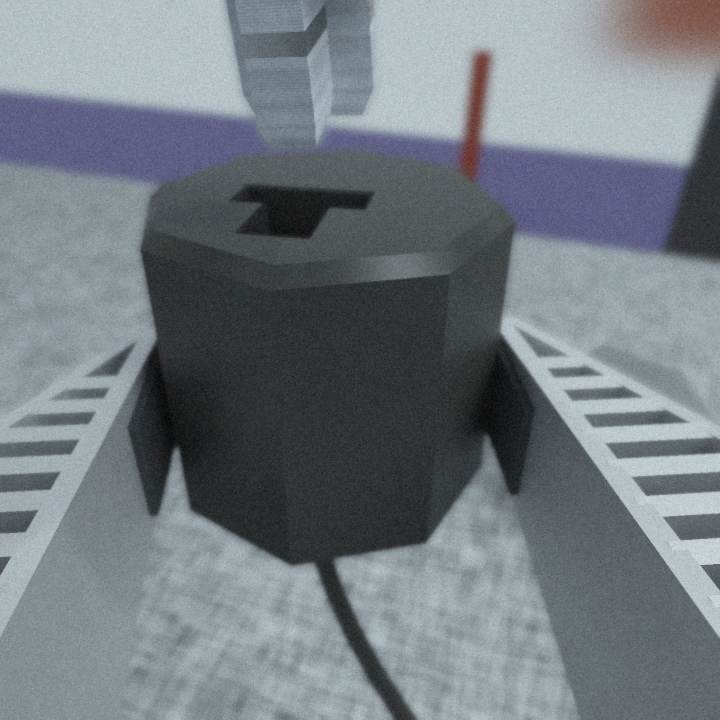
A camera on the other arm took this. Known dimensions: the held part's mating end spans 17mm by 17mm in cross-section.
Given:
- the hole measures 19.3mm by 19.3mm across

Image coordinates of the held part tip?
(304, 125)
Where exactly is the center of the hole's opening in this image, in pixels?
(292, 209)
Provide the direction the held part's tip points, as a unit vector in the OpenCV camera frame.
[0.07, 0.76, 0.64]
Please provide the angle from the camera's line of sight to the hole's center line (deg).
71
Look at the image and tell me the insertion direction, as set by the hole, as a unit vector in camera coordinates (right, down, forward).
[0.00, 0.85, 0.53]
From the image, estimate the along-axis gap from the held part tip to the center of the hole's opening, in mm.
12.1
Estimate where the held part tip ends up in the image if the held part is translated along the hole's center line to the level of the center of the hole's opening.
(308, 219)
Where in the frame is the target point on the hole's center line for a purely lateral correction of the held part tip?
(287, 119)
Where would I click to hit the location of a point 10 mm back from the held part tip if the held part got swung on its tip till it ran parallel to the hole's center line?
(300, 36)
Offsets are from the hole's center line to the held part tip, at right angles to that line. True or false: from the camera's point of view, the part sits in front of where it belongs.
True
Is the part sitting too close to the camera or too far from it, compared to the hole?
Too close
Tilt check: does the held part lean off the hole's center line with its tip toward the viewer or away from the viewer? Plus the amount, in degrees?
7° away
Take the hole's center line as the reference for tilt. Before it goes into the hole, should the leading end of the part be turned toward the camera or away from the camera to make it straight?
toward
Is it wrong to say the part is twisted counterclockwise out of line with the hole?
No
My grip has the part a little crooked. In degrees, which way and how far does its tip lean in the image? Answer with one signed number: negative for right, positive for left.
-5°
